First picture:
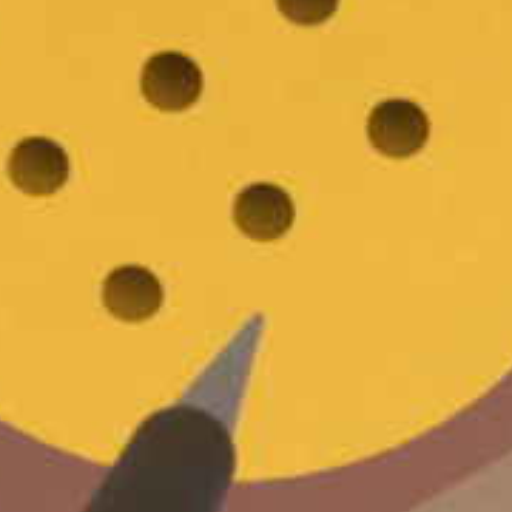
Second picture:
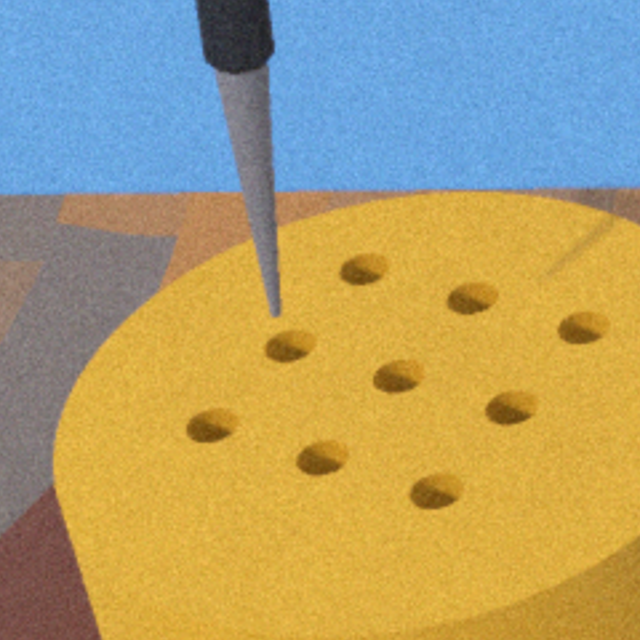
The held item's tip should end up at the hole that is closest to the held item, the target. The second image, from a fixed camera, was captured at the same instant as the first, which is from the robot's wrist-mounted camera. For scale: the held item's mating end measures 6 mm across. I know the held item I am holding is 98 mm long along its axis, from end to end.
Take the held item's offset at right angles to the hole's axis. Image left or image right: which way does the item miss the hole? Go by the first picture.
Image right
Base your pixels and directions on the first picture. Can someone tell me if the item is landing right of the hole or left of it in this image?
It's landing right of it.
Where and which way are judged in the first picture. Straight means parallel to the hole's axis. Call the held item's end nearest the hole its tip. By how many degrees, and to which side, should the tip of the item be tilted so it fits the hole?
5° to the left
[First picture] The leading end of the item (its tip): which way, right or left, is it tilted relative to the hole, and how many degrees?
Right, 5°
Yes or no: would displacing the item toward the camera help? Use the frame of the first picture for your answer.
Yes
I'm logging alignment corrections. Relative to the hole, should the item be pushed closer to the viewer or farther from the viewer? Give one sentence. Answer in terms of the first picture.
It should be pushed closer to the viewer.
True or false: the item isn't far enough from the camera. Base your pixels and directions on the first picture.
False
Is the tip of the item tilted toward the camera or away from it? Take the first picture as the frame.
away
